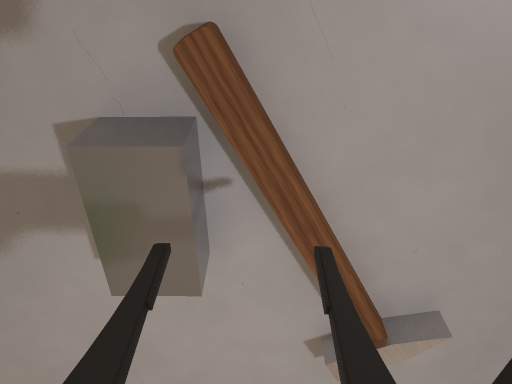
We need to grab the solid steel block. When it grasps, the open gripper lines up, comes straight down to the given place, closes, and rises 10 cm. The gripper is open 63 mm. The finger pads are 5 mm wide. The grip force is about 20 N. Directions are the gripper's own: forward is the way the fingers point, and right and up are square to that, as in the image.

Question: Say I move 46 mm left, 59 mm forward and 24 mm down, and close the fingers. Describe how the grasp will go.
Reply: A finger hits the solid steel block on the way in.

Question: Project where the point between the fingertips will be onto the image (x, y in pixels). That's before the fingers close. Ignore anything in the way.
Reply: [171, 213]

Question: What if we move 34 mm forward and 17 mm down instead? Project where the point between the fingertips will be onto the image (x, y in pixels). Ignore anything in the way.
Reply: [245, 231]
